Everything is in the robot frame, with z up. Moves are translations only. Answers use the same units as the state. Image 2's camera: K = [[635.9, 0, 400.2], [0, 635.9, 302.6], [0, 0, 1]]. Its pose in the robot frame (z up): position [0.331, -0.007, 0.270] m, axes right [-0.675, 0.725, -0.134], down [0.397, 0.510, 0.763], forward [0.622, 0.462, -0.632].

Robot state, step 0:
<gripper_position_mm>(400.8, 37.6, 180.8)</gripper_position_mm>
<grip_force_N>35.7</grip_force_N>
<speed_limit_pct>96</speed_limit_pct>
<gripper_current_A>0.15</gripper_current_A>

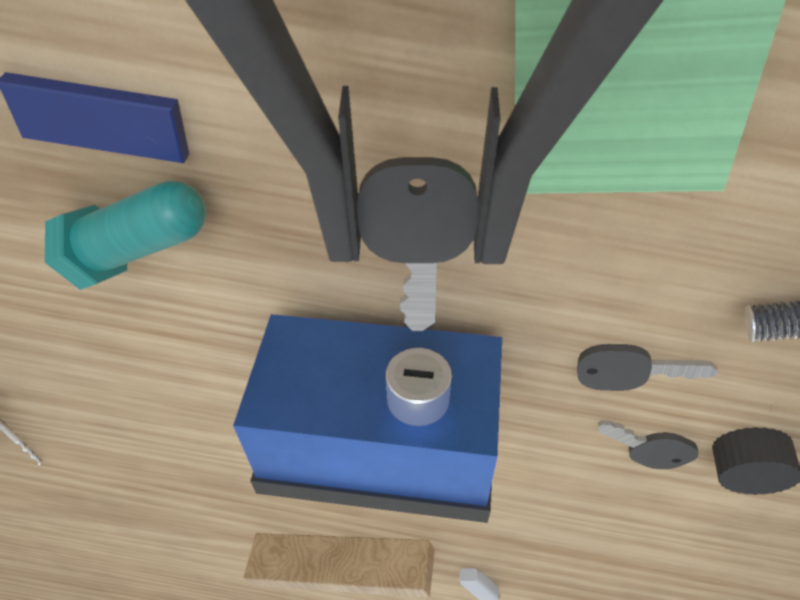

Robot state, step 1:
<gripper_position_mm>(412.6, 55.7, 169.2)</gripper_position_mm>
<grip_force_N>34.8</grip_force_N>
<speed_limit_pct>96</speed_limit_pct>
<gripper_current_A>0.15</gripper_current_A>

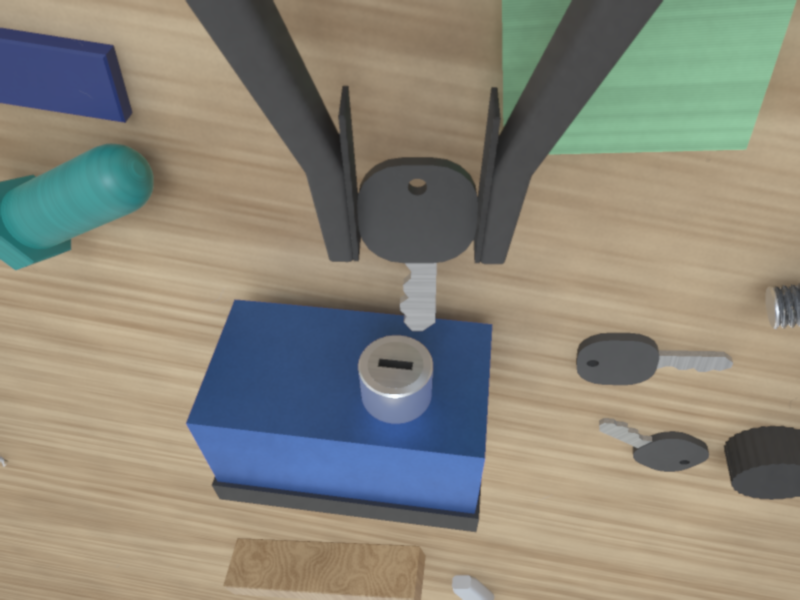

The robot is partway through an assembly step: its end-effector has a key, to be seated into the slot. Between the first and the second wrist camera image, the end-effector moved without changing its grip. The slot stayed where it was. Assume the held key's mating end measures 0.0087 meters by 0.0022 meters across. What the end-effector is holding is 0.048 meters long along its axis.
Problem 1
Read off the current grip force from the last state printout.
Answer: 34.8 N
